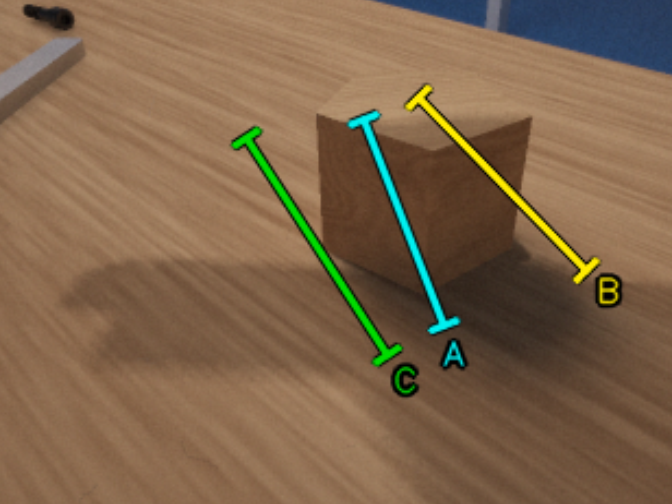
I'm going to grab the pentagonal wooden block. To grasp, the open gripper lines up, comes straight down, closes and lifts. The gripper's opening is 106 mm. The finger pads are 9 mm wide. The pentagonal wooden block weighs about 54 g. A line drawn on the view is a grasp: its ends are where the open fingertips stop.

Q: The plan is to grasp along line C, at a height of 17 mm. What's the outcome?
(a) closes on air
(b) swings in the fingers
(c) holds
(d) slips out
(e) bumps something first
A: a
